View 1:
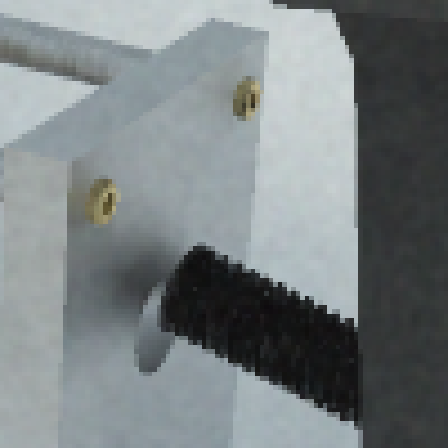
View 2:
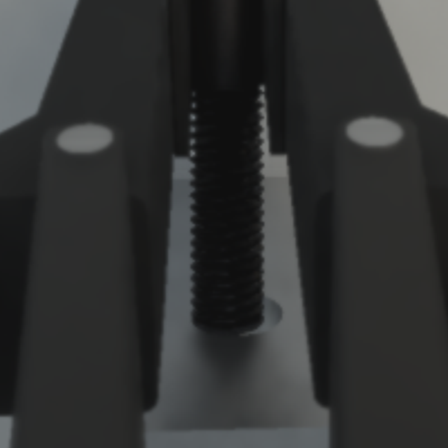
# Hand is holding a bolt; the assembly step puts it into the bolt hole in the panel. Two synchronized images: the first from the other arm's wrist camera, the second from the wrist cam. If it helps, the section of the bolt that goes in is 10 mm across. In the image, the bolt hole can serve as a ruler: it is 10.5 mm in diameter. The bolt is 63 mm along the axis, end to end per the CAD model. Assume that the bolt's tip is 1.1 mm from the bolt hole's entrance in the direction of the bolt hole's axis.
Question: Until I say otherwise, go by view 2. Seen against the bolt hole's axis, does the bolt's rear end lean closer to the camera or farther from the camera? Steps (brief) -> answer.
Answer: If it were straight, the bolt would be seen about 58° from end-on
It's seen about 70° from end-on
Its rear end leans 70 - 58 = 12° farther from the camera, so its leading end points closer to the camera
Answer: farther
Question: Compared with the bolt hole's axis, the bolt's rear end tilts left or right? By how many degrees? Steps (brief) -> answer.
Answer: Leading end at (227, 322)
30 mm back along its center line: (226, 99)
If it were straight, that would be at (223, 111)
The difference has a component of 2.5 px right
At about 7.8 px/mm, that's 2.5 / 7.8 = 0.3 mm
Its rear end leans asin(0.3 / 30) = 1° that way, so its leading end points left
Answer: right, 1°
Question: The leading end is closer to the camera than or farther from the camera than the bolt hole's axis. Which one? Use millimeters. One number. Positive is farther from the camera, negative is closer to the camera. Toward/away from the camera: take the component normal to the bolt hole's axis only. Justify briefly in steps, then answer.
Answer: View 2: leading end at (227, 322), bolt hole at (244, 313)
View 1: leading end at (181, 285), bolt hole at (159, 325)
Let g be the gap along the axis, d the offset away from view 2's camera, and s the offset to the right in view 2
s ≈ -2.3 mm
In view 2 it looks -1.2 mm out along the axis: 0.85 g + 0.52 d = -1.2
In view 1 it looks -4.6 mm across the axis (down is positive): 0.88 d + 0.47 s = -4.6
Solving: g = 1.0 mm, d = -4.0 mm
Answer: -4.0
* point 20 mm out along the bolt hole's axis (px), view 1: (338, 377)
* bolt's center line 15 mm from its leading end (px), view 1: (308, 350)
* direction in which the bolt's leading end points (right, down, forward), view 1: [-0.86, -0.46, 0.22]
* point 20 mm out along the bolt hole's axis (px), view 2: (242, 178)
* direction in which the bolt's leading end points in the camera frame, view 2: [0.01, 1.00, 0.08]
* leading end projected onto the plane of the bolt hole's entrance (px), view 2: (227, 329)
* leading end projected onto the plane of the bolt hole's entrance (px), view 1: (171, 283)
